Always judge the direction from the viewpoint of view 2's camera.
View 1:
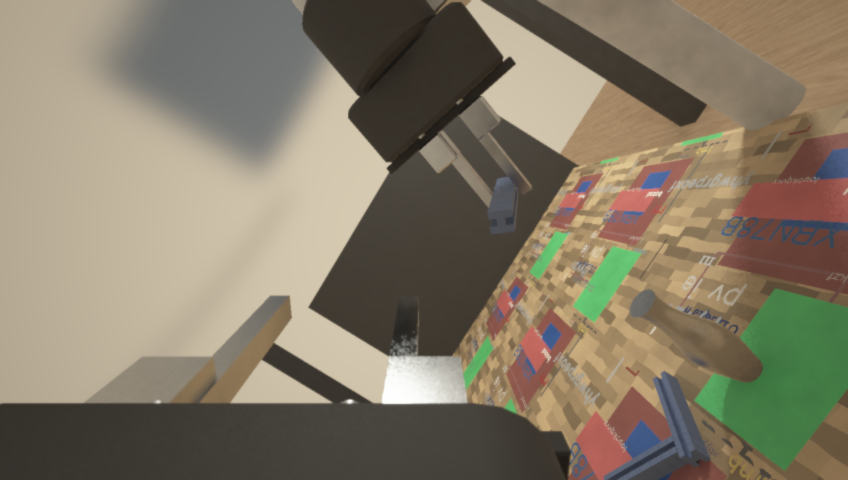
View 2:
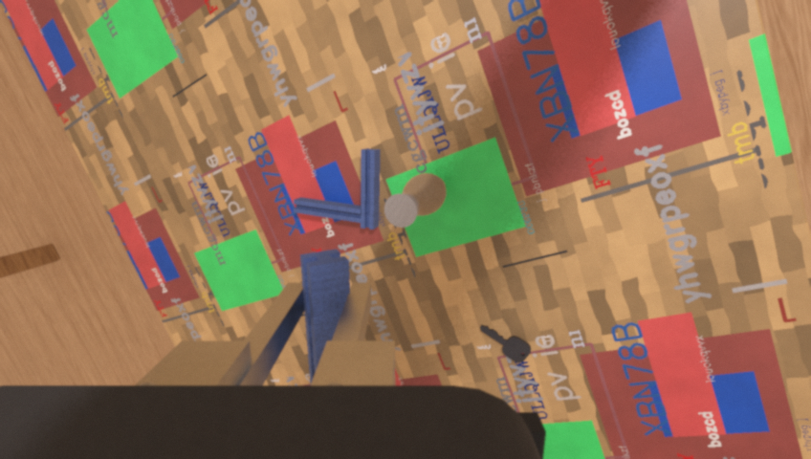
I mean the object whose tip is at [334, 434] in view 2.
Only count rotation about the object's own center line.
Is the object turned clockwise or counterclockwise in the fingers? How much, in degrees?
counterclockwise, 28.7°
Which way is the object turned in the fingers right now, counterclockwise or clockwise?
counterclockwise
